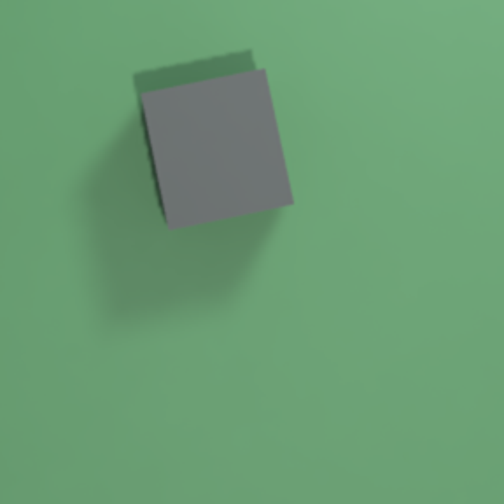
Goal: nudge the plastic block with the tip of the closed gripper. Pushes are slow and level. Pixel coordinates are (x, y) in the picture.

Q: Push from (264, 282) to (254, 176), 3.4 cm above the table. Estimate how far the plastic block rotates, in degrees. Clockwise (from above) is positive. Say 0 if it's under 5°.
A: -15
